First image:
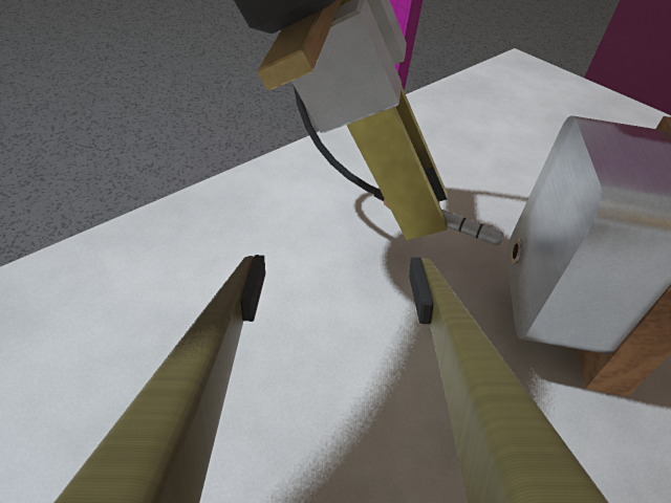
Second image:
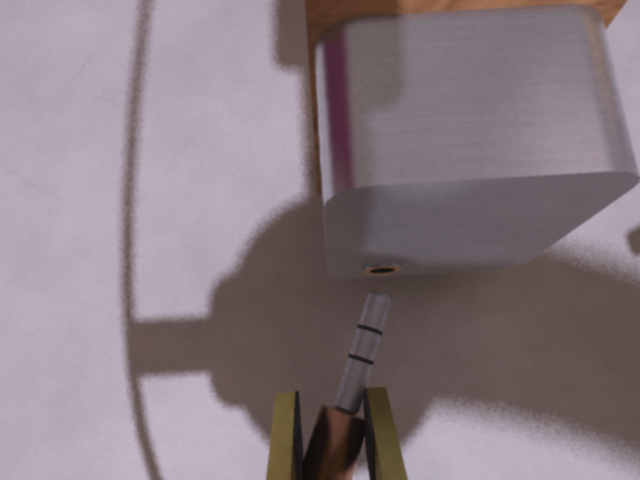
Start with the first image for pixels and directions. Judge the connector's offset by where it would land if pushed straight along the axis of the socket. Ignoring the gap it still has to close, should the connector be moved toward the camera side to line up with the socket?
No
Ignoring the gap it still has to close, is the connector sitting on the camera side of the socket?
Yes
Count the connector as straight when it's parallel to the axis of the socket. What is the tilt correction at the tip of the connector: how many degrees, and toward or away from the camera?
18° away from the camera
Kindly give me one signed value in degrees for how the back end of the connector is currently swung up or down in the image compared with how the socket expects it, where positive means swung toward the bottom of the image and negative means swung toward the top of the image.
-12°
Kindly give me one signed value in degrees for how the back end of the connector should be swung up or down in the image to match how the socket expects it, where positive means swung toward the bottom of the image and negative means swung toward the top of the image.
+12°
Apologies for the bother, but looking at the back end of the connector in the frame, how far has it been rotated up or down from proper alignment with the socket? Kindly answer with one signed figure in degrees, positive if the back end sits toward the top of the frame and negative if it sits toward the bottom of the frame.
+12°
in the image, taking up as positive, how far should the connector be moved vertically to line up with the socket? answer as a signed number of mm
-3.8 mm
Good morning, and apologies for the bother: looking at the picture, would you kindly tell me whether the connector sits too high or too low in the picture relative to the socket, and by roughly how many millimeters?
Too high, by 3.8 mm
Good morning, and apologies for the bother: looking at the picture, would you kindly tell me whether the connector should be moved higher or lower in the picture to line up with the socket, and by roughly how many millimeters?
Lower, by 3.8 mm
